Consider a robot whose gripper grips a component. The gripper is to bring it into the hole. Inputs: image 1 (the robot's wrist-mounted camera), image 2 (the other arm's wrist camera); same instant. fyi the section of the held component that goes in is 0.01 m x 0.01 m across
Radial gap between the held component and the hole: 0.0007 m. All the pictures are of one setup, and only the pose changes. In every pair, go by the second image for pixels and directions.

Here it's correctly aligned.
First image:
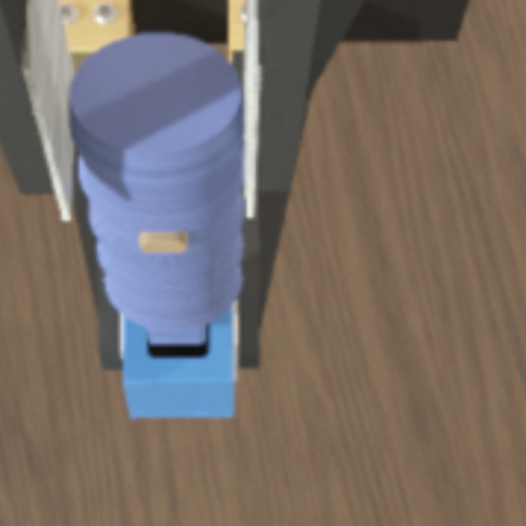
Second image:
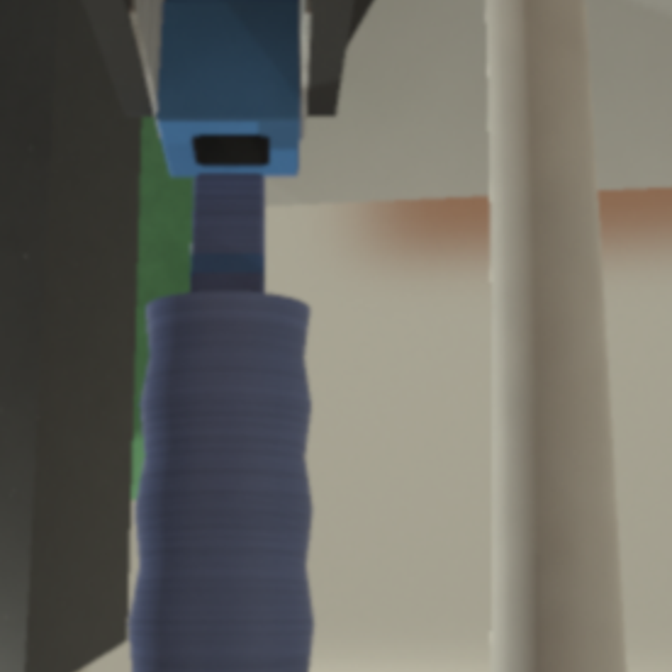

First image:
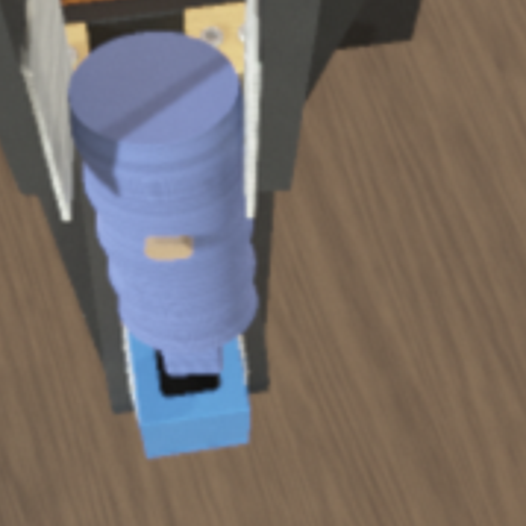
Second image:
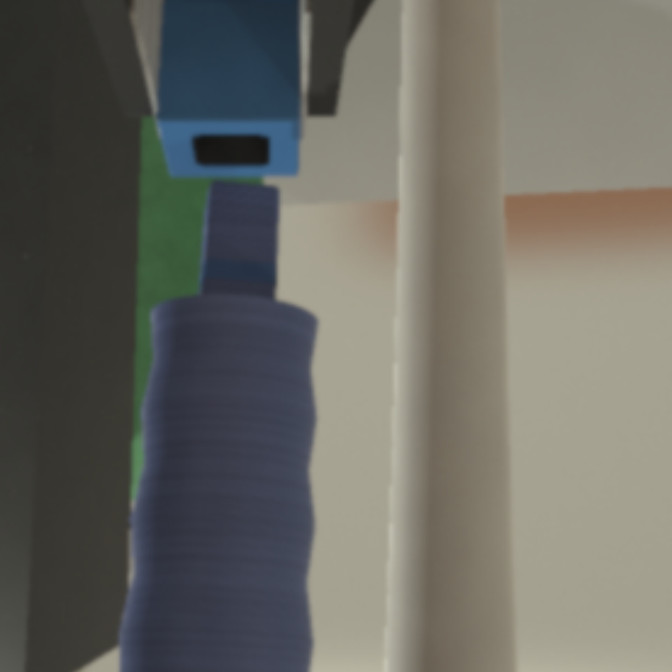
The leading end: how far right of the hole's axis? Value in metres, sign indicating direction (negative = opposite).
0.002
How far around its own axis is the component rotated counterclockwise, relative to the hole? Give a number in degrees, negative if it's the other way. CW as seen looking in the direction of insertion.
-8
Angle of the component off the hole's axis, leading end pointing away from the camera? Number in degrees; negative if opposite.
5
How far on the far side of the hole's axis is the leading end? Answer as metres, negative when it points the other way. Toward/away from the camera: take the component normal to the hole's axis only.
0.000
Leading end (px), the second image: (242, 198)
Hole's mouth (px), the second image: (231, 151)
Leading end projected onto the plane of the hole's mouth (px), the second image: (243, 150)
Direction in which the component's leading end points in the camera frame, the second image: [0.03, -0.87, 0.49]
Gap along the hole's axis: 0.008 m

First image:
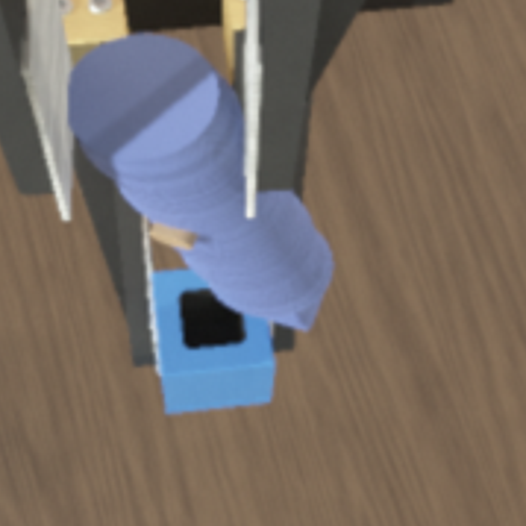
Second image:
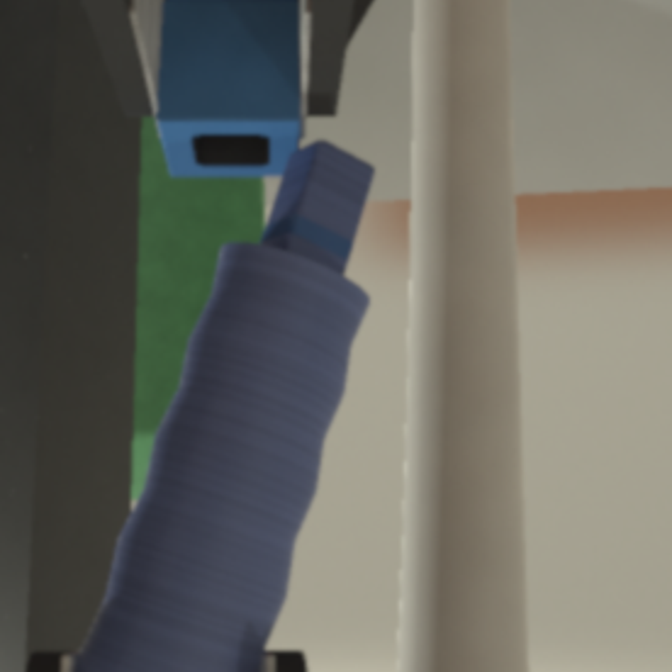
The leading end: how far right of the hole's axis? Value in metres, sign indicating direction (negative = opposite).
0.015
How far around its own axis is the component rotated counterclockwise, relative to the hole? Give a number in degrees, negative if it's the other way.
-29
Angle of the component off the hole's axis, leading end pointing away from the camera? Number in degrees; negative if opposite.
0
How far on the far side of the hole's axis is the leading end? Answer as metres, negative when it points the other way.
-0.001
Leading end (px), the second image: (332, 160)
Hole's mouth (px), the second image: (231, 151)
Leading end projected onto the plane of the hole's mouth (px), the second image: (332, 148)
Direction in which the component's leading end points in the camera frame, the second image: [0.30, -0.87, 0.39]
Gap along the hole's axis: 0.002 m
